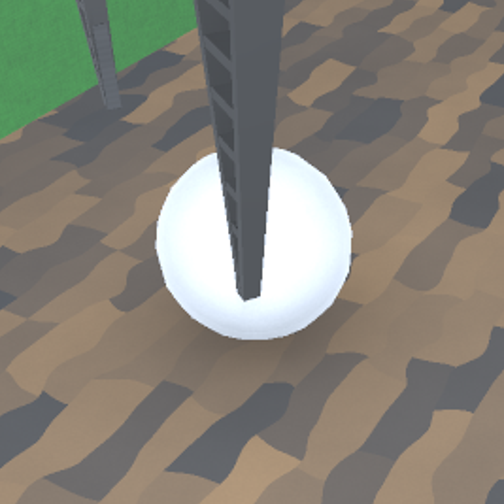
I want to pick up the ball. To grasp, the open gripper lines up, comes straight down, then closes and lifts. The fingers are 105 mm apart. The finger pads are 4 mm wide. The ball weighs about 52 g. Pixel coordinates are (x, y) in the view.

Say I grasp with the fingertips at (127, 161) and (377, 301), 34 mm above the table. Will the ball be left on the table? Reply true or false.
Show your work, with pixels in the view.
Way in: clear.
The fingers overlap it by 21 mm from their tips.
Width at the pads: 52 mm
Once gripped, the pads press on it about 15° from head-on.
Weight: about 52 g
Center of mass: (255, 243), 3 mm horizontally from the middle of where it's gripped
The pads can hold that.
Answer: false
